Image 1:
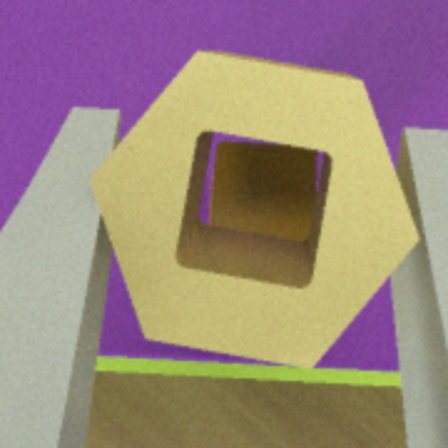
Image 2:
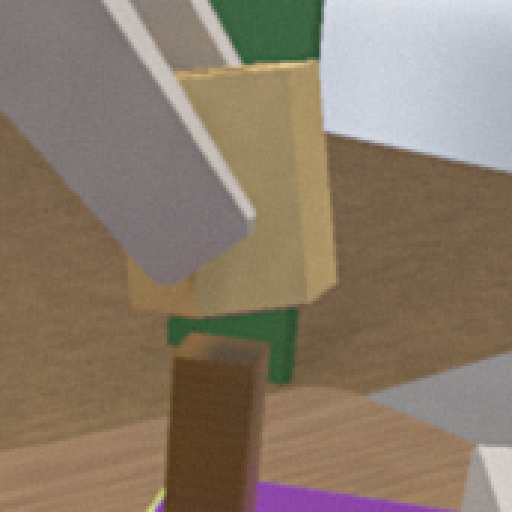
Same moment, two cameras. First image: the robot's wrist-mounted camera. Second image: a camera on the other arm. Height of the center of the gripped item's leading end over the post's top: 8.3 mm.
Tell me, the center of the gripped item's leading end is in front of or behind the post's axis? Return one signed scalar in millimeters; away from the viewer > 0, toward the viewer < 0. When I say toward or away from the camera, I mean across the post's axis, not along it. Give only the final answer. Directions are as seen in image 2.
+0.4

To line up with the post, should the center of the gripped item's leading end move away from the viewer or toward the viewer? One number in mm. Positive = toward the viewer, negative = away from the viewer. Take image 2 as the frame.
+0.4

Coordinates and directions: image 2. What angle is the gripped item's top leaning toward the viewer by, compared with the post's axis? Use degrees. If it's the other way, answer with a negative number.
-5

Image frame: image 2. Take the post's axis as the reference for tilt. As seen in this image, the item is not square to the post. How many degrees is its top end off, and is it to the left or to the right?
10 degrees, to the left

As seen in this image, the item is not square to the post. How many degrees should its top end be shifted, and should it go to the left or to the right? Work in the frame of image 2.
10 degrees, to the right

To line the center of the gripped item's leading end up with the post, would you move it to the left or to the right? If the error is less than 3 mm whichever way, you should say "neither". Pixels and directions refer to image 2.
neither

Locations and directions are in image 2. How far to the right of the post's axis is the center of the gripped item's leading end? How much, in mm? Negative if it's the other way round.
+1.5

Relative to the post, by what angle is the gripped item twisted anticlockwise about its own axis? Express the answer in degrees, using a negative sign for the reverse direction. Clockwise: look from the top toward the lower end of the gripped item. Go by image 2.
-7
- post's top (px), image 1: [264, 195]
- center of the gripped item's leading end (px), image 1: [262, 177]
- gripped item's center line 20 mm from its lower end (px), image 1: [258, 194]
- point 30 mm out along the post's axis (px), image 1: [278, 172]
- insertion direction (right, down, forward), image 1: [-0.06, 0.22, 0.97]
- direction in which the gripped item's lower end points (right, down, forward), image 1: [0.01, 0.05, 1.00]
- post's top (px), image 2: [221, 349]
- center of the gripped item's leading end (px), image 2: [235, 296]
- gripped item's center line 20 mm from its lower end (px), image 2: [223, 164]
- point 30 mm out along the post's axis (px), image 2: [236, 154]
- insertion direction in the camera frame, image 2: [-0.07, 0.96, 0.26]
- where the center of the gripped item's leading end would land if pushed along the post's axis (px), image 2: [231, 349]
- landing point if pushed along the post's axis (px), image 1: [259, 183]

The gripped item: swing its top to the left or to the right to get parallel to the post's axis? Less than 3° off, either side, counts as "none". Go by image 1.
right

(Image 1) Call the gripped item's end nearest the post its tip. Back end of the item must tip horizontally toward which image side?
Right
